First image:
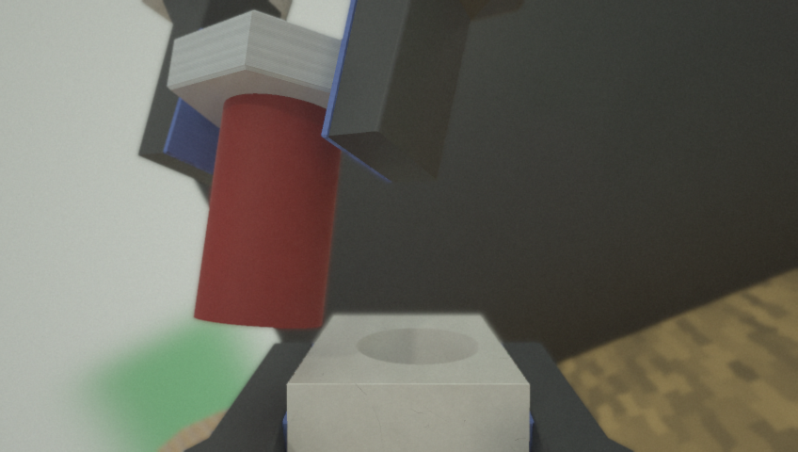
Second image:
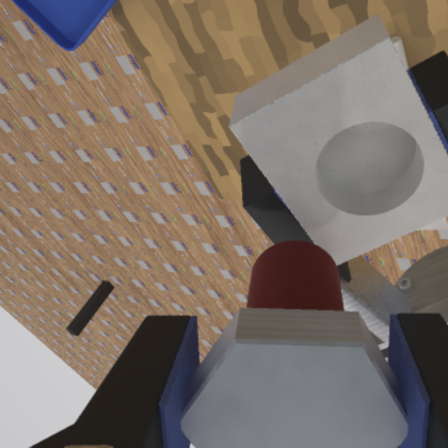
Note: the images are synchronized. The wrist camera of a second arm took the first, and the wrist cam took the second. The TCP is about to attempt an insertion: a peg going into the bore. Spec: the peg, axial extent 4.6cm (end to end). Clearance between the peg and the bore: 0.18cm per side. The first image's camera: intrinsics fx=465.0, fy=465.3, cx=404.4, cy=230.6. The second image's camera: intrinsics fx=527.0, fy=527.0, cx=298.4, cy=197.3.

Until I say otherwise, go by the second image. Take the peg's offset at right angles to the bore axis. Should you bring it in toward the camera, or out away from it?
In toward the camera
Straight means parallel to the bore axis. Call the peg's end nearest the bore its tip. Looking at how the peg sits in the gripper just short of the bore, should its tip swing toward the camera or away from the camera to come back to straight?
Its tip should swing 11° toward the camera.
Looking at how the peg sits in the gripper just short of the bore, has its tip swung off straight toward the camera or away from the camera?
Its tip has swung 11° away from the camera.
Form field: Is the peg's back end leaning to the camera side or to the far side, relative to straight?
The back end leans 11° to the camera side.
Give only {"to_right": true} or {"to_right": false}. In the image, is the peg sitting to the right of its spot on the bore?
{"to_right": false}
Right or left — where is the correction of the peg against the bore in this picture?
Right
